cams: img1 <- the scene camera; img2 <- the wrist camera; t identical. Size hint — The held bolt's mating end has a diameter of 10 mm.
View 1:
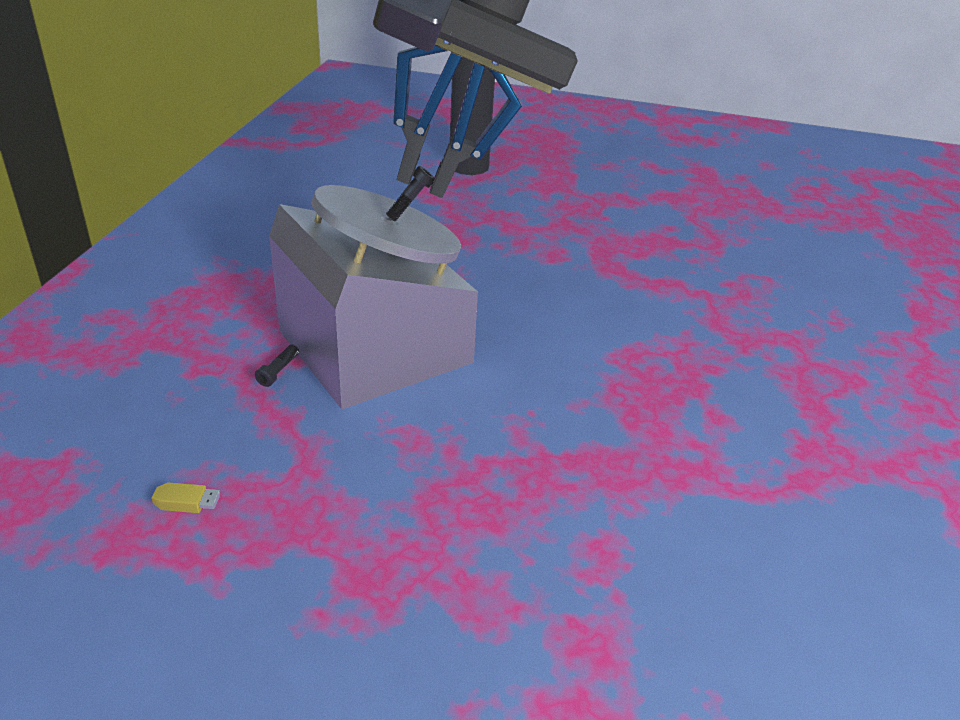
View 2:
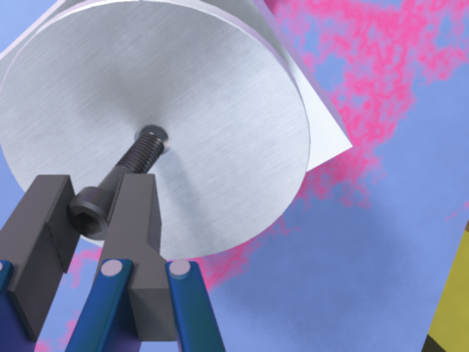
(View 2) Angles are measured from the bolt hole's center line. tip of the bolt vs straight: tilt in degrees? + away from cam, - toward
-6°
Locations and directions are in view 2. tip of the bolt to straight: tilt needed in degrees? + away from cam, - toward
+6°
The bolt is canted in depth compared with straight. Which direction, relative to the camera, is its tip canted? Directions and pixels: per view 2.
Toward the camera
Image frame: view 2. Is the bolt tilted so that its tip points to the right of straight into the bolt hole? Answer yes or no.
yes
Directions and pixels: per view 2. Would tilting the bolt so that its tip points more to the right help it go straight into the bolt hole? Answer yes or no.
no
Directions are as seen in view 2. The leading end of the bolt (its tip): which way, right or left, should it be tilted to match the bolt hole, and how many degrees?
Left, 17°
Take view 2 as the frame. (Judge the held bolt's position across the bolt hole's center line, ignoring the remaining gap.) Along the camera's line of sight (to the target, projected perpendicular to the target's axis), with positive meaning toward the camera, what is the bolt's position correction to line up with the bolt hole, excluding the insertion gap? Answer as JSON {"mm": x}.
{"mm": -0.8}
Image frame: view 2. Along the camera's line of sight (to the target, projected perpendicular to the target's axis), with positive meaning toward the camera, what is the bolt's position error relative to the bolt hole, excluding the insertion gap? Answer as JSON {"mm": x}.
{"mm": 0.8}
